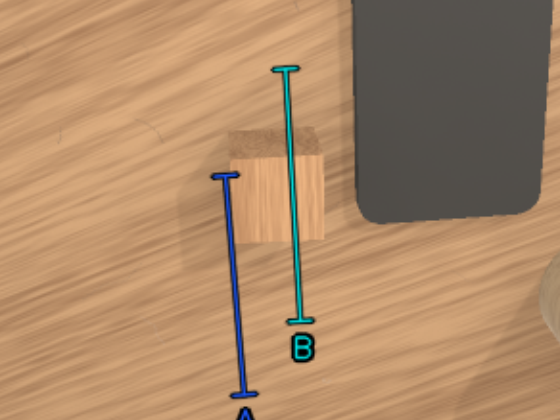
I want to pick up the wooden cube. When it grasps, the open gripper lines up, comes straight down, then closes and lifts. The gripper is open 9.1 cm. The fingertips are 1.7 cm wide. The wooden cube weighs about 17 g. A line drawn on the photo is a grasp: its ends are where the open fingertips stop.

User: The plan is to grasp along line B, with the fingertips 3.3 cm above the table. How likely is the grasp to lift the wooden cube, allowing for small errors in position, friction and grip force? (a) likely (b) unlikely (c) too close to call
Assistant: b
